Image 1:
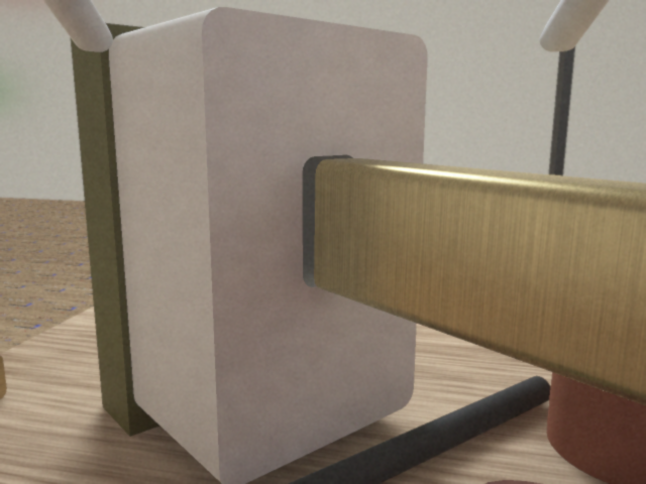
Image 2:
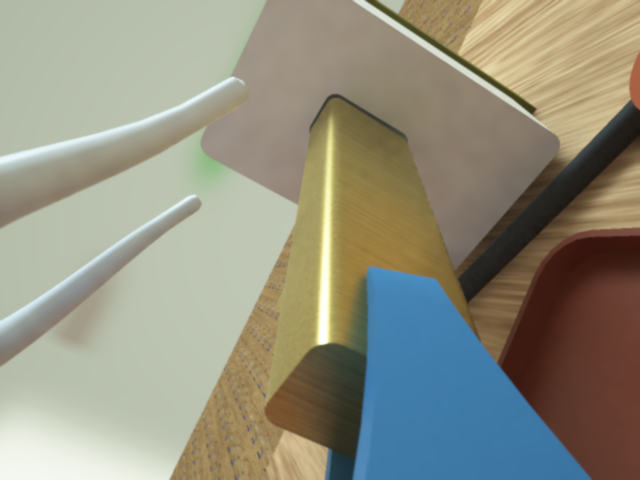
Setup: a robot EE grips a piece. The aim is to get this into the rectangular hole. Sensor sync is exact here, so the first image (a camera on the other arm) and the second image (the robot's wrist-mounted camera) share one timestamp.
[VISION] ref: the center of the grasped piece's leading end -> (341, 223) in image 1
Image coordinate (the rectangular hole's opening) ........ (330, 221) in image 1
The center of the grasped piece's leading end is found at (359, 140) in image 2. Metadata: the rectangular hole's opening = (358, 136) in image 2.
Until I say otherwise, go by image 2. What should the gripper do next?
It's lined up and straight, so guide it straight in.

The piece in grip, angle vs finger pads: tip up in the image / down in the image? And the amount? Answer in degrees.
Up, 4°

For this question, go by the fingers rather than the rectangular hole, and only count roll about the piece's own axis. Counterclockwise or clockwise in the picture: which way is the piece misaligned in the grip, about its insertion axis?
clockwise

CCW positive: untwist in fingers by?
+19°
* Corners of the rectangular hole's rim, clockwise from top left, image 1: (302, 157), (357, 154), (355, 277), (302, 289)
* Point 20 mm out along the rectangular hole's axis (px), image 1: (381, 231)
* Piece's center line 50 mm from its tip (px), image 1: (499, 258)
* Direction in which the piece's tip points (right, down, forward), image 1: [-0.65, -0.17, 0.74]
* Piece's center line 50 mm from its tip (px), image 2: (365, 194)
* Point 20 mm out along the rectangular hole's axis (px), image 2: (360, 154)
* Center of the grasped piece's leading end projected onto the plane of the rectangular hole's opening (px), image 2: (358, 136)
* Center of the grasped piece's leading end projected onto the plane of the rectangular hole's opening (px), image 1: (330, 221)

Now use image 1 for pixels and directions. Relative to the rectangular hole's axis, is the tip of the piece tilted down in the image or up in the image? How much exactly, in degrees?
0°
